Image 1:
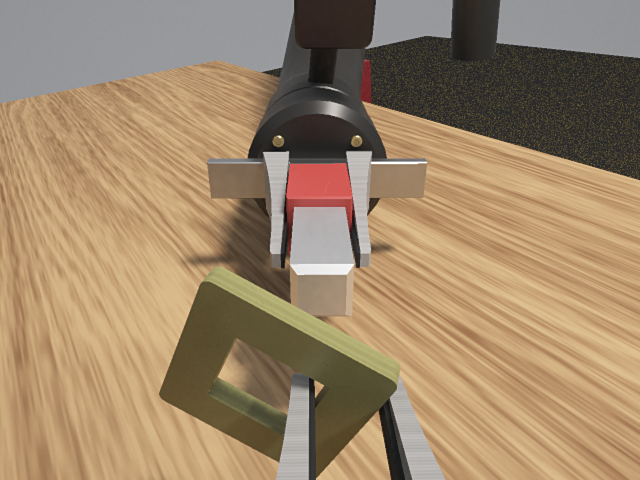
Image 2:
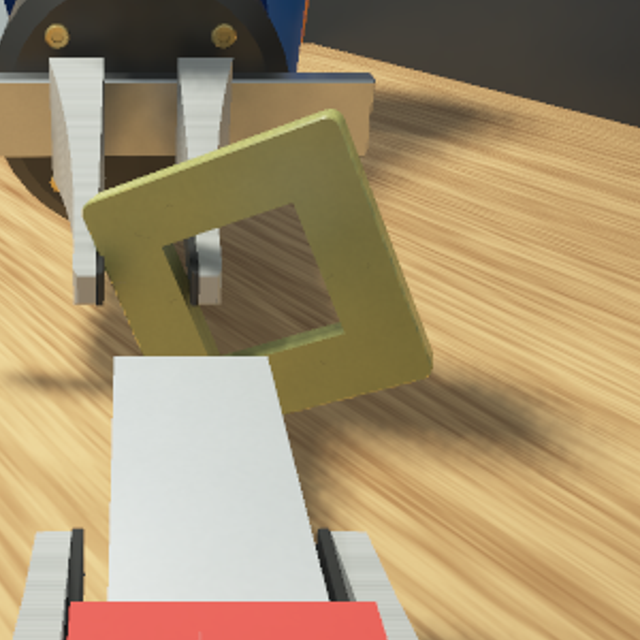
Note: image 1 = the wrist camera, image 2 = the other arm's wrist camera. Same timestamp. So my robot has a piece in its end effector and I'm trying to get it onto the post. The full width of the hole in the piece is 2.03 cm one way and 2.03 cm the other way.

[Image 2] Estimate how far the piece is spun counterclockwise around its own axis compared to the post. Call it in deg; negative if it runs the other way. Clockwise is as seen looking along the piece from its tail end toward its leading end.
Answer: -25
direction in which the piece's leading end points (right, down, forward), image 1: [0.27, -0.51, 0.82]
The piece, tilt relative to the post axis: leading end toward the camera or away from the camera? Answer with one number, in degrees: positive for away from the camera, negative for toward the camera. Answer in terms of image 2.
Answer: -8
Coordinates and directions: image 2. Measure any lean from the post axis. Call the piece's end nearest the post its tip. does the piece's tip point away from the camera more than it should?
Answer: no
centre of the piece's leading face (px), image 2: [251, 289]
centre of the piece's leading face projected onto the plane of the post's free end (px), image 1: [281, 292]
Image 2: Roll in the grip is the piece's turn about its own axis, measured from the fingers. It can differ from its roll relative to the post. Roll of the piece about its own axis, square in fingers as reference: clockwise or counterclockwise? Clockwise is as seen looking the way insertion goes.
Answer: clockwise
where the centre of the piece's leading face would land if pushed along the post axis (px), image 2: [281, 404]
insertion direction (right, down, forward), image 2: [0.00, 0.39, -0.92]
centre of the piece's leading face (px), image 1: [273, 373]
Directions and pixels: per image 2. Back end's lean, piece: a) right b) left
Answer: a
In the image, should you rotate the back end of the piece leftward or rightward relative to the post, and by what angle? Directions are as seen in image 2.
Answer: Leftward, 15°
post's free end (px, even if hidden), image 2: [187, 411]
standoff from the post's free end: 30.1 mm
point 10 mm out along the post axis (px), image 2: [183, 367]
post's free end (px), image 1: [322, 295]
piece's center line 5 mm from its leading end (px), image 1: [264, 391]
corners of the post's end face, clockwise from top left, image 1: [297, 274], [346, 274], [345, 314], [298, 315]
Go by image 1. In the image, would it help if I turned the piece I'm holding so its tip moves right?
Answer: No
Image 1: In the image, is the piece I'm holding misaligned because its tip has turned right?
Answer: Yes
